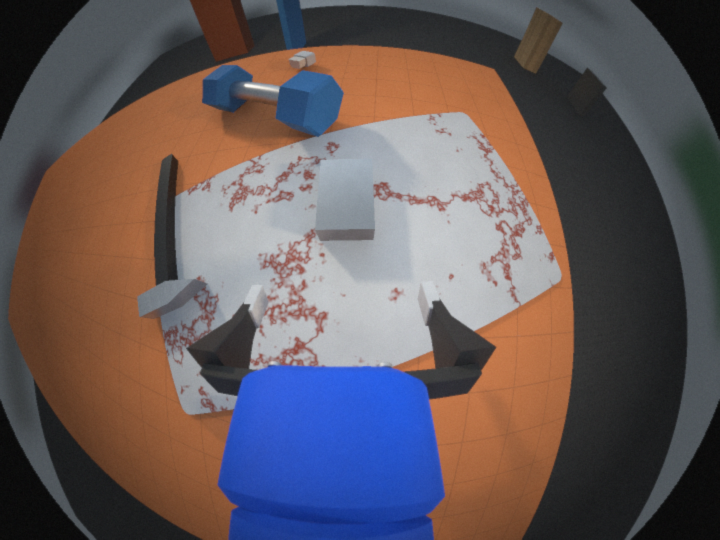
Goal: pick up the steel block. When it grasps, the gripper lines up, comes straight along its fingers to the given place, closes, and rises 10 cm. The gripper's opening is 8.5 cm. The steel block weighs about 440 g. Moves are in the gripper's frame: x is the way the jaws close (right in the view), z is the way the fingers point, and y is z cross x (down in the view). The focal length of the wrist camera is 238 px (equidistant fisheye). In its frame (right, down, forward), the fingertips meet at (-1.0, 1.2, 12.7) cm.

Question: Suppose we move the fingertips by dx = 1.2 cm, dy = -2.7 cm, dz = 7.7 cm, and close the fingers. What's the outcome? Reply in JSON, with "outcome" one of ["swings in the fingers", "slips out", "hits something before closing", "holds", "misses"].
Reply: {"outcome": "holds"}
